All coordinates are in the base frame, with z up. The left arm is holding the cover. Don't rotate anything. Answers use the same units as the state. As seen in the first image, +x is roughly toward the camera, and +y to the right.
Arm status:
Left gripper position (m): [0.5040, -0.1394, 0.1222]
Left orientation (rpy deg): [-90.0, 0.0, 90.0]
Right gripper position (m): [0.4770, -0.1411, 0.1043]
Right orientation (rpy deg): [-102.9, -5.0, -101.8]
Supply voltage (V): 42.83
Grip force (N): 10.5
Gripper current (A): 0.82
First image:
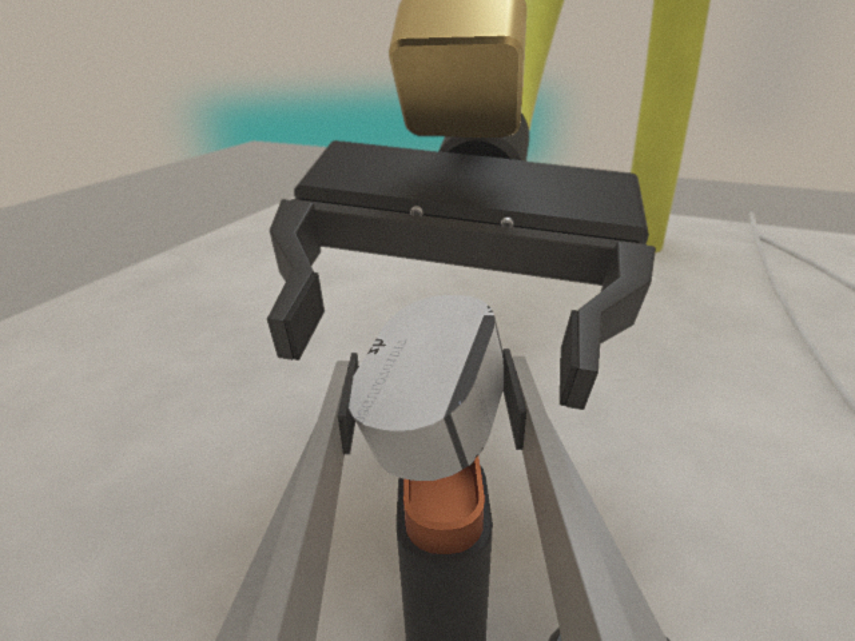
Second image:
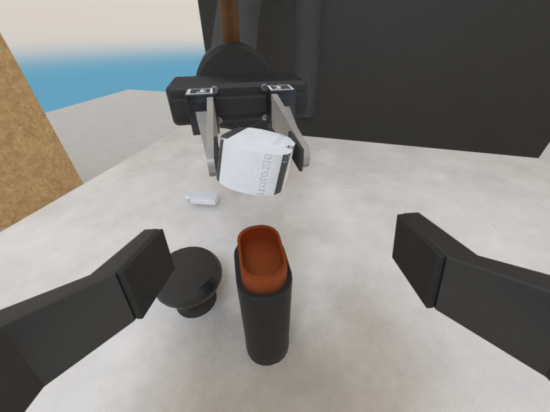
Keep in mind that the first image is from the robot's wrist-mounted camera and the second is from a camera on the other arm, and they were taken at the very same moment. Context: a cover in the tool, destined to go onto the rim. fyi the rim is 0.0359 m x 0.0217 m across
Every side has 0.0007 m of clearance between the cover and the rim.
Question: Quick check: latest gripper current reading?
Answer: 0.82 A
